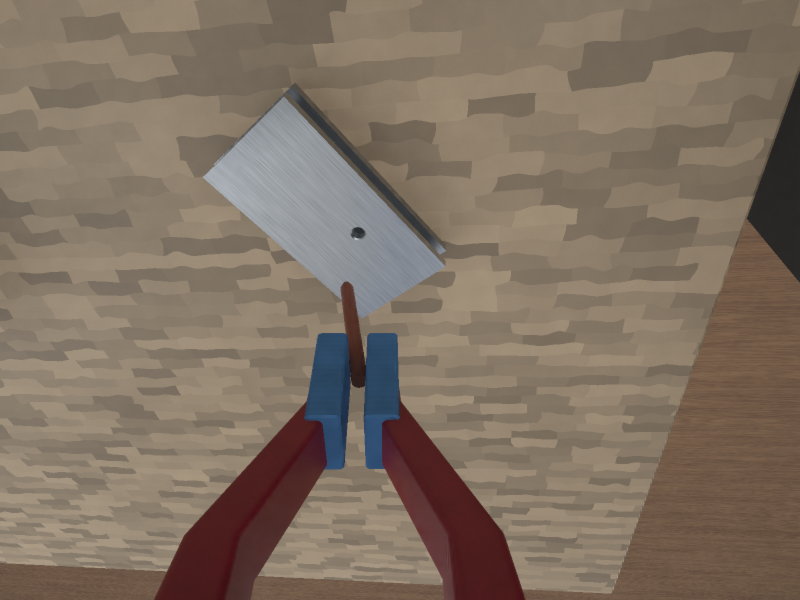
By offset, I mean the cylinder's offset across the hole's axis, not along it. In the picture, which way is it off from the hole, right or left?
right

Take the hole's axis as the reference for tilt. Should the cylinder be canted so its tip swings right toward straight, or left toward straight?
Right

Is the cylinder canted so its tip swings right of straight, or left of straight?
Left

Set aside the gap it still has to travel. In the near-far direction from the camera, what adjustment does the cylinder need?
Move it farther from the camera.

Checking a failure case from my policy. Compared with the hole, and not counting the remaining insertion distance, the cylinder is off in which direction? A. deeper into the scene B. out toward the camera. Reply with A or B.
B

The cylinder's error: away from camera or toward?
Toward the camera.

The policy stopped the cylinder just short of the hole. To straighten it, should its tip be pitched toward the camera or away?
Its tip should be pitched toward the camera.

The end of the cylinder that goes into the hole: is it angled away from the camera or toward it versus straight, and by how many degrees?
Away from the camera, 9°
